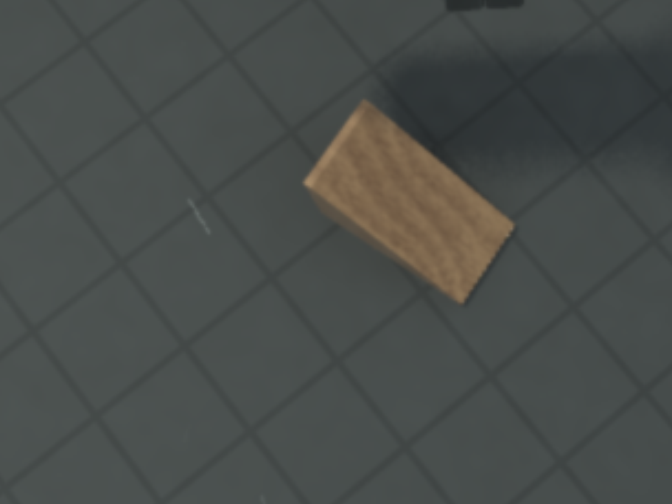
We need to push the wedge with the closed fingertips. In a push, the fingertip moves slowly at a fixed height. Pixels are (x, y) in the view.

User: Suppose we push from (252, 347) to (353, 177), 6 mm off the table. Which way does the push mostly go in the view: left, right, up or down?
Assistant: up

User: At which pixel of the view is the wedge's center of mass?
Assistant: (395, 197)

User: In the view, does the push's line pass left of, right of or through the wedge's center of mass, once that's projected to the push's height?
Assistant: Left of it

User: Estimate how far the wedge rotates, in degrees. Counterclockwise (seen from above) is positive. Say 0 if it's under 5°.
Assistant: -43
